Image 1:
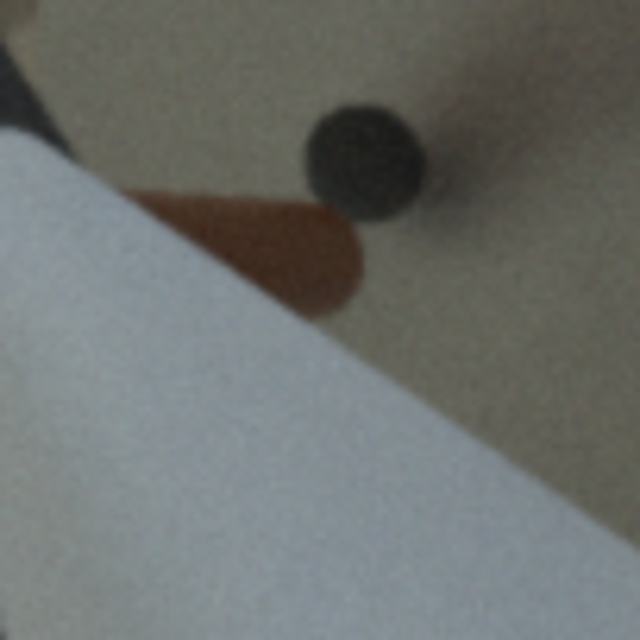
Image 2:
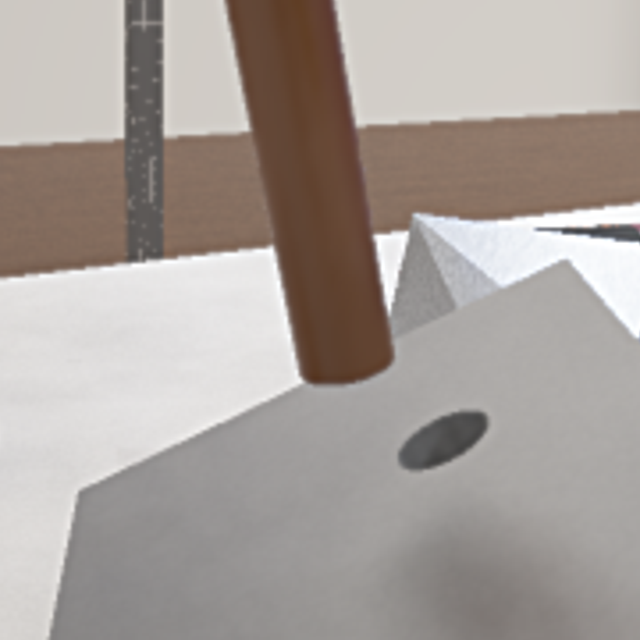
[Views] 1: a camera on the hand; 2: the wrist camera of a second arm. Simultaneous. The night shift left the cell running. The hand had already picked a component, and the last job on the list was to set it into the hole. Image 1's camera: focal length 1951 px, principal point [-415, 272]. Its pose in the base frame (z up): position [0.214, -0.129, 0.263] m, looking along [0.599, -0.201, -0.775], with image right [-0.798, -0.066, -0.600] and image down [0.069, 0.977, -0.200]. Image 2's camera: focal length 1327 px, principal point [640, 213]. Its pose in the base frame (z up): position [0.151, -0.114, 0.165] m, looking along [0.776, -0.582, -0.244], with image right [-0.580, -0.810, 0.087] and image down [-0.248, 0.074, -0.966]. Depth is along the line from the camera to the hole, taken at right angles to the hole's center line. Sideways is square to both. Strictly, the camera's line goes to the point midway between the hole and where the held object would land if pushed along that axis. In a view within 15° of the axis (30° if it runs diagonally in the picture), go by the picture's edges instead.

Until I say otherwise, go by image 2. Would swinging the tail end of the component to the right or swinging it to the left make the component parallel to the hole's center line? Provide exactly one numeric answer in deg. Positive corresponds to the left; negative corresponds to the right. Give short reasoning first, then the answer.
Tip at [347, 363]
30 mm back along its center line: [289, 48]
If it were straight, that would be at [197, 71]
The difference has a component of 92.1 px to the right
At about 12.06 px/mm, that's 92.1 / 12.06 = 7.6 mm
Its tail end leans asin(7.6 / 30) = 15° that way, so its tip points to the left
Answer: 15
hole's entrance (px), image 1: [363, 164]
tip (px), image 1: [303, 261]
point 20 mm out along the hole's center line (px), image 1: [251, 222]
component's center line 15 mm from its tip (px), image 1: [234, 262]
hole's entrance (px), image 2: [443, 439]
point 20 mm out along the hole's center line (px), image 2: [356, 264]
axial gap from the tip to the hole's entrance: 11.9 mm
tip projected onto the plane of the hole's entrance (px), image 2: [400, 466]
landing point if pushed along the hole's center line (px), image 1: [366, 224]
